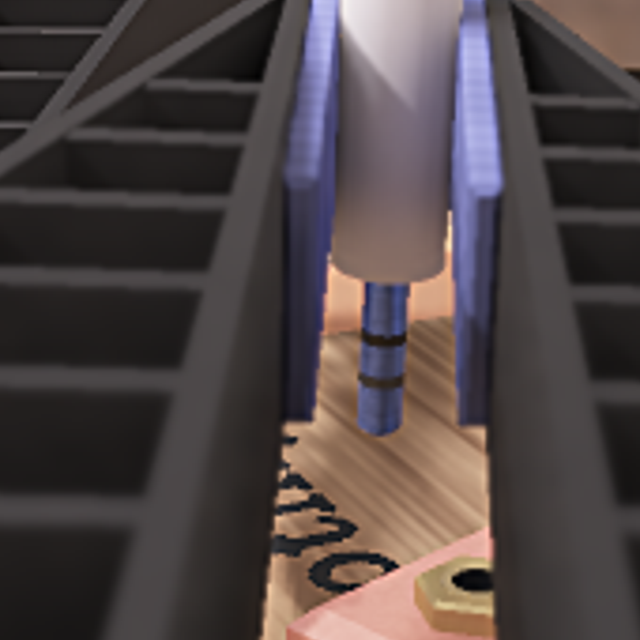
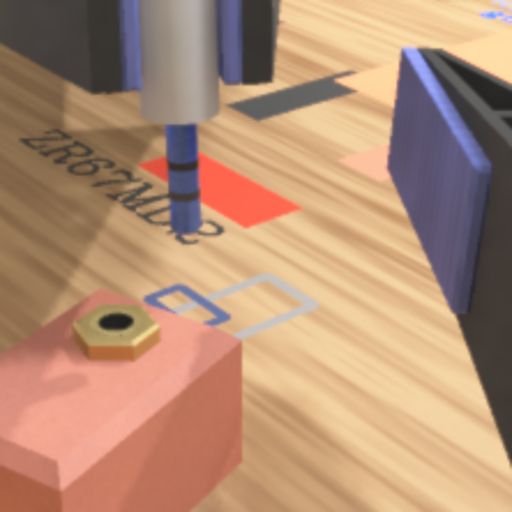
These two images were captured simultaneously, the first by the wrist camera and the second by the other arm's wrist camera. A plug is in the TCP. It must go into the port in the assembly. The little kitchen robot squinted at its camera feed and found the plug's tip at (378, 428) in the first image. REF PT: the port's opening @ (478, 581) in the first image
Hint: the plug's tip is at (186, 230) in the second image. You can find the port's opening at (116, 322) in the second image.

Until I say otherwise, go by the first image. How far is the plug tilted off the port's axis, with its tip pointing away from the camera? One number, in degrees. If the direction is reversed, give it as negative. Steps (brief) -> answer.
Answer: Tip at (378, 428)
30 mm back along its center line: (399, 56)
If it were straight, that would be at (389, 48)
The difference has a component of 5.8 px closer to the camera
At about 3.17 px/mm, that's 5.8 / 3.17 = 1.8 mm
Its upper end leans asin(1.8 / 30) = 3° that way, so its tip points farther from the camera
Final answer: +3
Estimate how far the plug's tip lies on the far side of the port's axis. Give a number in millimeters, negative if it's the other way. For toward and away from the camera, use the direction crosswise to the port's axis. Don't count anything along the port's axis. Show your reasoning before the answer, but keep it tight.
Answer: The first image: tip at (378, 428), port at (478, 581)
The second image: tip at (186, 230), port at (116, 322)
Let g be the gap along the axis, d the offset away from the first image's camera, and s the offset to the right in the first image
s ≈ -8.2 mm
In the first image it looks 11.4 mm out along the axis: 0.89 g + 0.46 d + 0.01 s = 11.4
In the second image it looks 9.8 mm out along the axis: 0.86 g - 0.52 d - 0.03 s = 9.8
Solving: g = 12.1 mm, d = 1.6 mm
Final answer: +1.6
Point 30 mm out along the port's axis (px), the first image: (495, 219)
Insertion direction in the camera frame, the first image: [-0.07, 0.94, 0.34]
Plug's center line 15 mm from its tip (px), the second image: (179, 102)
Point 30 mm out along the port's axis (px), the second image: (104, 78)
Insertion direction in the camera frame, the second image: [-0.02, 0.89, 0.46]
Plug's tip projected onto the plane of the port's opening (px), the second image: (187, 323)
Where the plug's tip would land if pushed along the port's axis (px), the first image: (375, 569)
